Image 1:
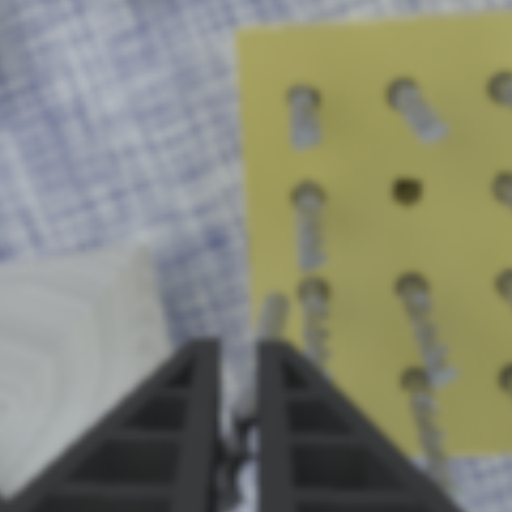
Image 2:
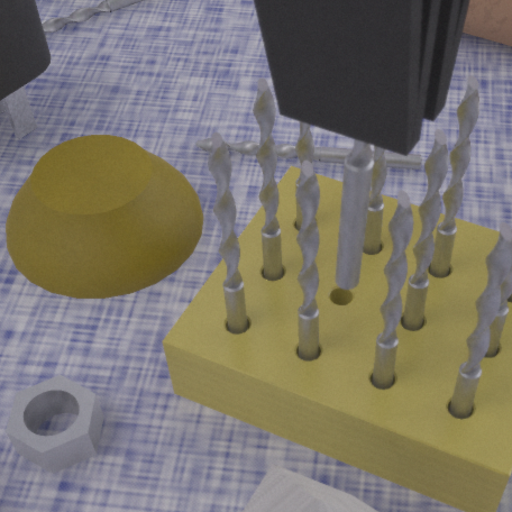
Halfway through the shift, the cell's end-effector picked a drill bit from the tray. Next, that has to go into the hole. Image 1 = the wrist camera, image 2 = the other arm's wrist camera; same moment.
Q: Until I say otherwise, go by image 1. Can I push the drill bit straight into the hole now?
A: No. Tilt the drill bit's tail end 4.4° right and 4.1° toward the top of the picture, pivoting on its leading end. Shift the drill bit 20 mm right and 11 mm toward the top of the picture. Then guide it straight in.
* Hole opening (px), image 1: [407, 192]
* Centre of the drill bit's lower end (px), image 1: [276, 304]
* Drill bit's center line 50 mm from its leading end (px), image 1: [234, 463]
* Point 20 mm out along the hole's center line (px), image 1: [419, 217]
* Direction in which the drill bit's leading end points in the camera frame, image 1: [0.19, -0.20, 0.96]
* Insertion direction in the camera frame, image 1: [0.12, -0.13, 0.98]
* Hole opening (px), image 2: [341, 295]
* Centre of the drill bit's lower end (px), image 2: [347, 281]
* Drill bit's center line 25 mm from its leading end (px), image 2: [358, 169]
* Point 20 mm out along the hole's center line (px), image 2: [344, 223]
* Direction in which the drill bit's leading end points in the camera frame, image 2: [-0.03, 0.50, 0.87]
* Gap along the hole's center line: 29 mm
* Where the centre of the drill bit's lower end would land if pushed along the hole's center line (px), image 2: [341, 387]
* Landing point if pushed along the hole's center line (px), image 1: [278, 256]
